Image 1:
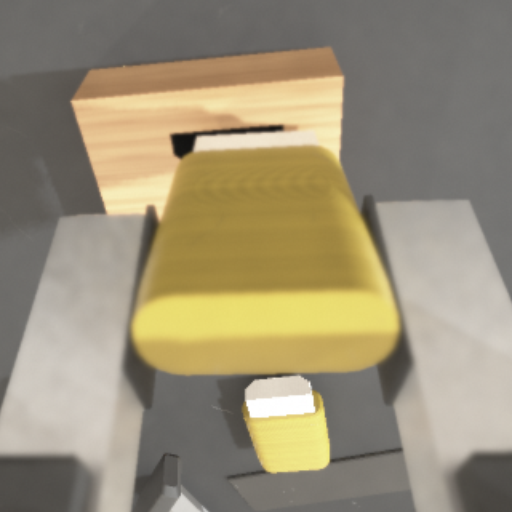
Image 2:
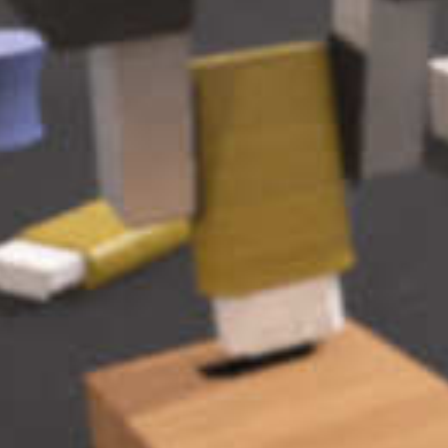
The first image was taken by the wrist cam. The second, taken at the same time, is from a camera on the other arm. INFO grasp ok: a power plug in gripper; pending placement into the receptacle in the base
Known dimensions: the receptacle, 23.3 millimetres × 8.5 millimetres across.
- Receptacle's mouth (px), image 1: [228, 147]
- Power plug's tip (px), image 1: [255, 152]
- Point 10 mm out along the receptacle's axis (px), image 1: [227, 173]
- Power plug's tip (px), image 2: [286, 339]
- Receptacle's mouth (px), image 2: [260, 360]
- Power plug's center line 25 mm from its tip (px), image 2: [267, 207]
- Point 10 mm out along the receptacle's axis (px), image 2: [256, 310]
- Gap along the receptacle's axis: 2.8 mm
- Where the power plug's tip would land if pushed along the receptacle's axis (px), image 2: [287, 353]
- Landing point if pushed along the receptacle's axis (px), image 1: [255, 145]

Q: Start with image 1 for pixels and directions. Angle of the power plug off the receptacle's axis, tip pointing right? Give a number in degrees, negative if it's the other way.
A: +0.9

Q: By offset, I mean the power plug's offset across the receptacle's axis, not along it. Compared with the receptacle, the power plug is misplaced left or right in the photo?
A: Right

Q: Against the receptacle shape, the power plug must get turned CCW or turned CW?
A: CCW

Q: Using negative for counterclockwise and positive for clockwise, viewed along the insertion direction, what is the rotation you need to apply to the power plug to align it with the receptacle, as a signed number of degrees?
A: -1.6°

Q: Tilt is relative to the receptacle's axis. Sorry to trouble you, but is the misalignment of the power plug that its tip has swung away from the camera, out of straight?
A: Yes

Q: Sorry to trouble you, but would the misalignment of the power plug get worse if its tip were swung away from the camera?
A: Yes

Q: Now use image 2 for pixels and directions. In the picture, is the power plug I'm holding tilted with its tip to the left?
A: No

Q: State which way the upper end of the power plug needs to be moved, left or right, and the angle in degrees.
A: Right, 3.9 degrees
